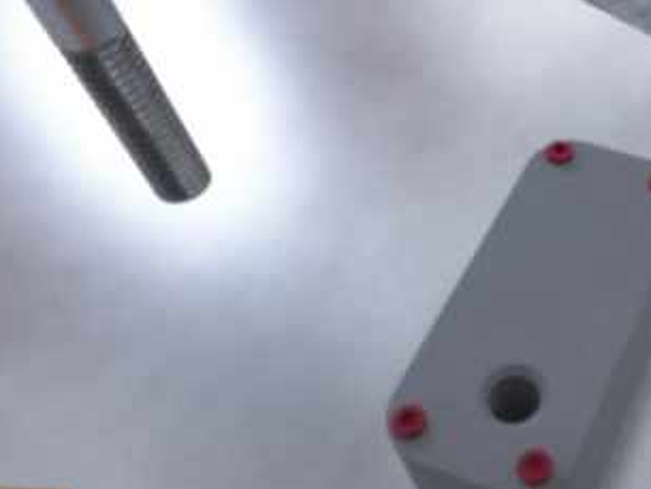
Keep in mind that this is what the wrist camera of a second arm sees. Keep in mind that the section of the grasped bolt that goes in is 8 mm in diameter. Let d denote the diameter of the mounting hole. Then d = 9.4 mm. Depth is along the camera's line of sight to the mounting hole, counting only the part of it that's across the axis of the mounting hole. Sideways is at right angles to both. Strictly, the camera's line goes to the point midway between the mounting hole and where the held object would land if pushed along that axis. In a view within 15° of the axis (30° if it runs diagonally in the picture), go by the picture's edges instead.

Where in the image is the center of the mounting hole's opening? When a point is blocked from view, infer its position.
x=513, y=395

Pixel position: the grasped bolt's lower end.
x=184, y=183

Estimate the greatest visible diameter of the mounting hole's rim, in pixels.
55 px

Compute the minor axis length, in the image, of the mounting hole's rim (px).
48 px

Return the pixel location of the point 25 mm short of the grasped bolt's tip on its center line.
x=89, y=32

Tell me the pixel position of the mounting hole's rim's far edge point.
x=502, y=374

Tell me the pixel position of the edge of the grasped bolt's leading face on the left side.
x=154, y=194

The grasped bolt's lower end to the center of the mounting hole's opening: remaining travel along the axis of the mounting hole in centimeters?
4.48 cm

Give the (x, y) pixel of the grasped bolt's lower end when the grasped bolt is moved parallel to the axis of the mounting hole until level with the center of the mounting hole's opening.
x=289, y=351

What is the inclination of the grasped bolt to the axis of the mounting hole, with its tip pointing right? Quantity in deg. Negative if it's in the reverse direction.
0

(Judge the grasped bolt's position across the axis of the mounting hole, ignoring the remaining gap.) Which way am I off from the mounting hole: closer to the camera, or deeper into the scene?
Deeper into the scene.

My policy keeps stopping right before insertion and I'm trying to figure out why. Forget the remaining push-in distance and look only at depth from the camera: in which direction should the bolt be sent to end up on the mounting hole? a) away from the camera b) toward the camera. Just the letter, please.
b
